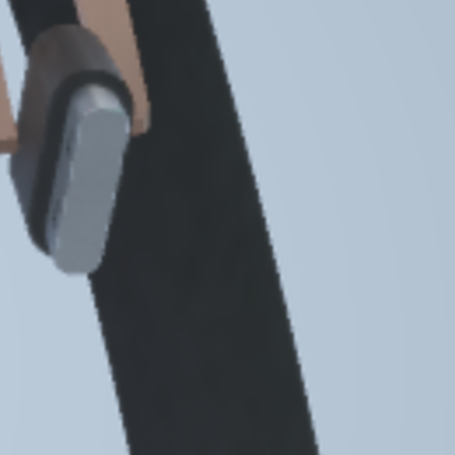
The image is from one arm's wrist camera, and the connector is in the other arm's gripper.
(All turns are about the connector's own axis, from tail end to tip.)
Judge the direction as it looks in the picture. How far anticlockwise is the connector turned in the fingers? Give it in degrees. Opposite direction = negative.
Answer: -18

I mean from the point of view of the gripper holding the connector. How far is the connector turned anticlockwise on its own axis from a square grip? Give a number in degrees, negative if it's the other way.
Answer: 18

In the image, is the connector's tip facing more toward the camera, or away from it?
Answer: toward

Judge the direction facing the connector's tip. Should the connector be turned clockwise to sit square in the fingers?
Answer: no

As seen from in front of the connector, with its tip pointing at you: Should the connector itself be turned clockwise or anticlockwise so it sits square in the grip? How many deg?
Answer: anticlockwise, 18°
